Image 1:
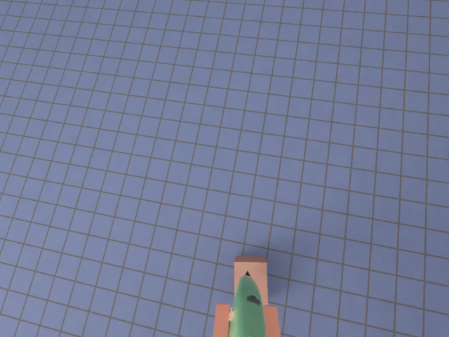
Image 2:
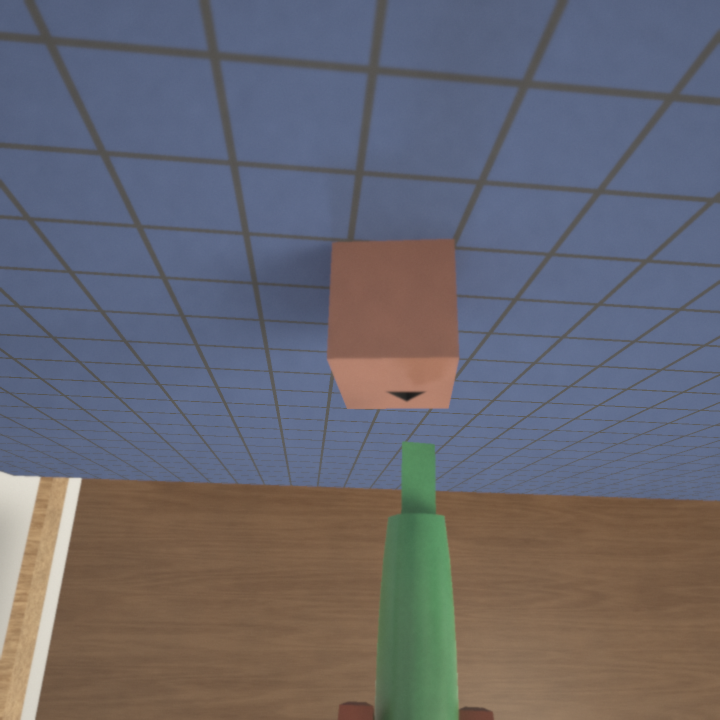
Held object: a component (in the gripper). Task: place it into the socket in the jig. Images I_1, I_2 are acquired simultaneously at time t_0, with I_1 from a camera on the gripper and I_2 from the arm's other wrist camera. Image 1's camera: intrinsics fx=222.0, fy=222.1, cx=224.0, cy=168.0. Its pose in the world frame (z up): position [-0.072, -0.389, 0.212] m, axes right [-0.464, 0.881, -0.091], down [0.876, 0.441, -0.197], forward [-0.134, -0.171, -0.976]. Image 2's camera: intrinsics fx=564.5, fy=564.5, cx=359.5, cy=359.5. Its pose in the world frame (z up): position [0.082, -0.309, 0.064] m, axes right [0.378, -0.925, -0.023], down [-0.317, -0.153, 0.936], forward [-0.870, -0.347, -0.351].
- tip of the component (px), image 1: [244, 280]
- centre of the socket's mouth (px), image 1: [247, 278]
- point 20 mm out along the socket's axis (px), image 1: [247, 286]
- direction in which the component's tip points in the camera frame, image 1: [0.08, 0.20, 0.98]
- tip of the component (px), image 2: [415, 444]
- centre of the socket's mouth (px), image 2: [406, 394]
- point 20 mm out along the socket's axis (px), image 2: [407, 483]
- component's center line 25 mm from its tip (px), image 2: [415, 563]
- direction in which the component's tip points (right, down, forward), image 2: [0.04, -0.94, 0.35]
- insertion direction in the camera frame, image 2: [0.02, -0.94, 0.35]
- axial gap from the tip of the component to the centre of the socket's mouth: 11.3 mm
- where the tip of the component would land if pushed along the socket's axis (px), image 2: [415, 396]
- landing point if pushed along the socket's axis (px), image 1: [244, 276]
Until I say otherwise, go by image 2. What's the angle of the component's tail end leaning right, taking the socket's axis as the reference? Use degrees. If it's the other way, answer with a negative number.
-0.8
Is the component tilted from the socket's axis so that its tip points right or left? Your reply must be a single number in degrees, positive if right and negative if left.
+0.8
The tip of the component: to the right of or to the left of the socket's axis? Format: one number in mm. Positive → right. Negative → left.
+2.0
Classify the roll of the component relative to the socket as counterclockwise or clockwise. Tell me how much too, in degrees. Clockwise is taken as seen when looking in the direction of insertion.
17.3 degrees clockwise
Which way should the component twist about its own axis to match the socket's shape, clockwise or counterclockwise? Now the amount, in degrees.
17.3 degrees counterclockwise
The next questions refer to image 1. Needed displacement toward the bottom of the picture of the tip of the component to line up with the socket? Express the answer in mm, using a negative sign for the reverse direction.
+1.0
